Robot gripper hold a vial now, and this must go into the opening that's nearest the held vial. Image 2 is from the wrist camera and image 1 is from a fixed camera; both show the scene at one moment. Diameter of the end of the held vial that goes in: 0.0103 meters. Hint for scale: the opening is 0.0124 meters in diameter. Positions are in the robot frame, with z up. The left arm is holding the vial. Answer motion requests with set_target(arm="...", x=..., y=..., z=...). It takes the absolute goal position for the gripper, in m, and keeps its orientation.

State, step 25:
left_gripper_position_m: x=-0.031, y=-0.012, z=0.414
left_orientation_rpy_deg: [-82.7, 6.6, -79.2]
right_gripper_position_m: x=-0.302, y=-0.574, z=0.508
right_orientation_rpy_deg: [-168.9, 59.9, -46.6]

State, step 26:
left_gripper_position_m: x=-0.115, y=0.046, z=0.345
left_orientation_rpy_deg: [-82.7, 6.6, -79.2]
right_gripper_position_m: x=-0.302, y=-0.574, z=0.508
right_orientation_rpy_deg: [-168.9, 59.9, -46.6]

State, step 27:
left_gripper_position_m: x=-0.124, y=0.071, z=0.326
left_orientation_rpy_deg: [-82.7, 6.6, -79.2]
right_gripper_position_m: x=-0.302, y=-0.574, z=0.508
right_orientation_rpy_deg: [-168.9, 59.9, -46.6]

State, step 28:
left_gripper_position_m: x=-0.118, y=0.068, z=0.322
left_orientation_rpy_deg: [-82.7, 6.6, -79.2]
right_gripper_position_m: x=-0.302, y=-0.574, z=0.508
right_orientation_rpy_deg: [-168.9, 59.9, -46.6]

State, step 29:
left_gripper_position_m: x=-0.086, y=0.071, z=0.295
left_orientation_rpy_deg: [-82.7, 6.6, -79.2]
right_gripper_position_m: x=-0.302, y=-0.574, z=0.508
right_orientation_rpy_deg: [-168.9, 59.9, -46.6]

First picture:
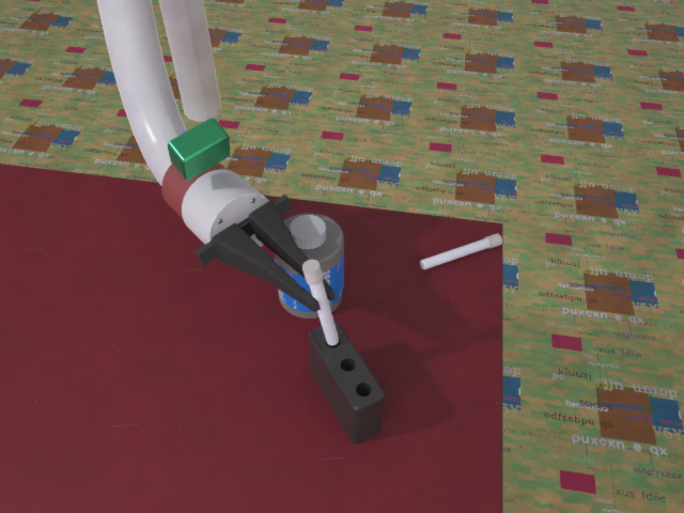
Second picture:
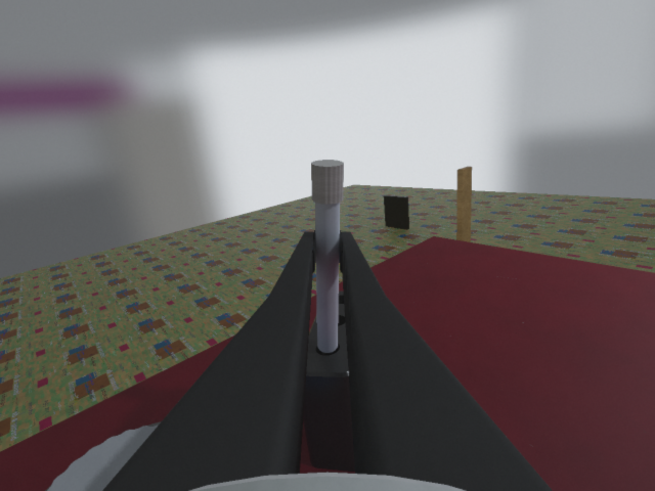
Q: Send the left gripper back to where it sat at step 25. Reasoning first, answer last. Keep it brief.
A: Now at x=-0.086, y=0.071, z=0.295
Move by x=0.055, y=-0.083, z=0.119
x: -0.086 + 0.055 = -0.031
y: 0.071 - 0.083 = -0.012
z: 0.295 + 0.119 = 0.414
Answer: set_target(arm="left", x=-0.031, y=-0.012, z=0.414)
